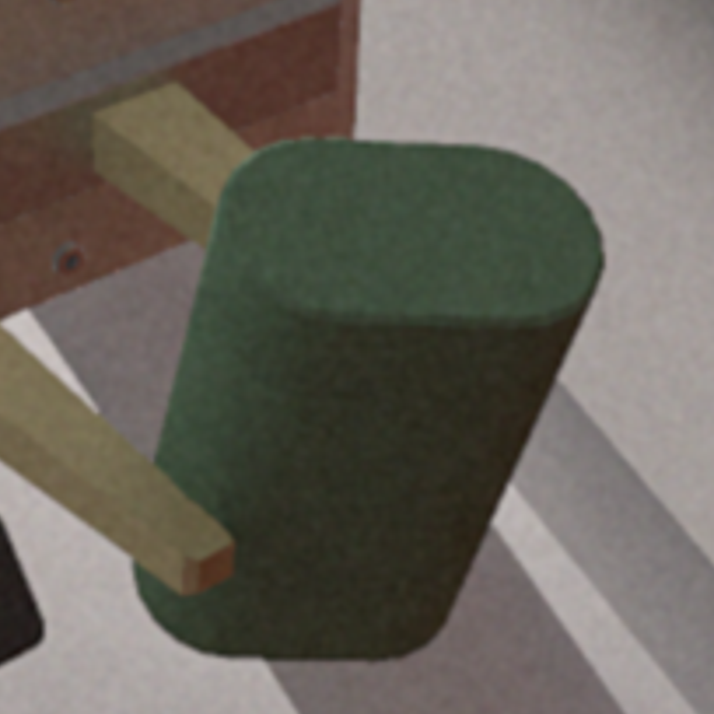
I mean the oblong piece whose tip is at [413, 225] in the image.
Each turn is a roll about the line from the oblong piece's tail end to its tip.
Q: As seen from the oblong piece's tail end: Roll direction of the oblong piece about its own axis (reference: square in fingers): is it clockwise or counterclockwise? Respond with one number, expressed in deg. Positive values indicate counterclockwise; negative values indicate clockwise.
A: +31
